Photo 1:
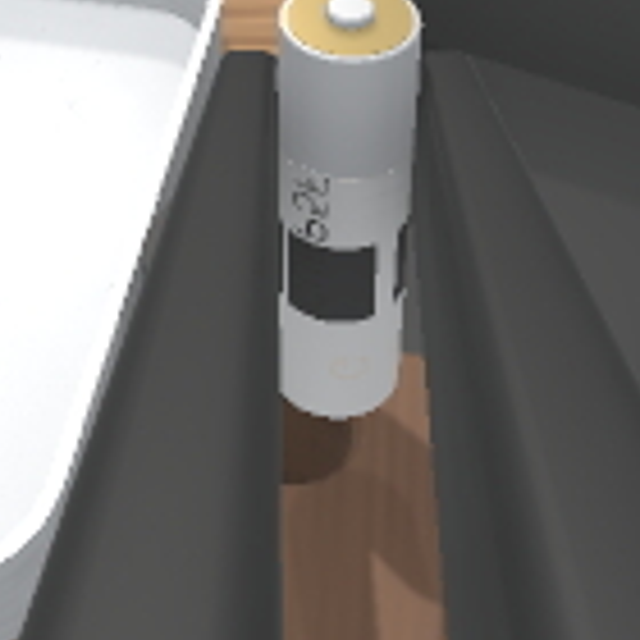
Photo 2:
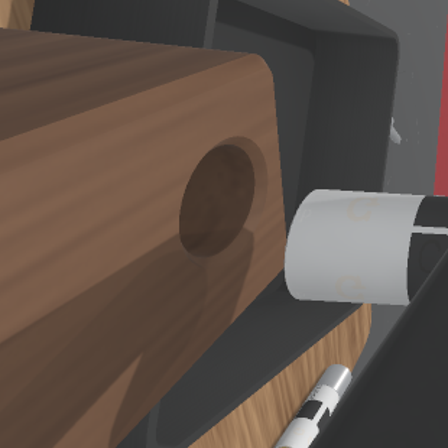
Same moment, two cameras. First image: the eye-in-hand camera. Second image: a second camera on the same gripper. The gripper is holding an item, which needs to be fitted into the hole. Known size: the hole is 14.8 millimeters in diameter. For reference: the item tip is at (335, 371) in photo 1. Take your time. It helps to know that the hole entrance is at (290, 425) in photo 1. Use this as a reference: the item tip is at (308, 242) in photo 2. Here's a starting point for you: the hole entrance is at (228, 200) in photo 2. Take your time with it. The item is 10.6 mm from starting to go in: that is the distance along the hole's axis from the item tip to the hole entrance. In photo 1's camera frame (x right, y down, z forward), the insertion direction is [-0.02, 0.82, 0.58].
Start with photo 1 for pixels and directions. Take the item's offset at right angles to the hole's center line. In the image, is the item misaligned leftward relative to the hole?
No

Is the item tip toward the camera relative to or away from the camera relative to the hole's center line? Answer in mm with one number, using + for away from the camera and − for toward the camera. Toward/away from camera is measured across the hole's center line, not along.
-0.2

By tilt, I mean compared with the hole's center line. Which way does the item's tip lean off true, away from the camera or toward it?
Toward

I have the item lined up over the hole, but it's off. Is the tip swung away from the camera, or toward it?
Toward the camera.

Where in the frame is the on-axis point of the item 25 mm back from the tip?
(342, 207)

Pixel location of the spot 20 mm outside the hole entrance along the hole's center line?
(295, 312)

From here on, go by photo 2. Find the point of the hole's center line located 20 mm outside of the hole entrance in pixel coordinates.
(377, 217)

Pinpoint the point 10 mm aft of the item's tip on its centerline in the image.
(383, 247)

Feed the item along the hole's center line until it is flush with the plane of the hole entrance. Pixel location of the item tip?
(231, 233)

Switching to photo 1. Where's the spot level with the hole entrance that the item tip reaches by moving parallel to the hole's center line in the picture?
(331, 429)
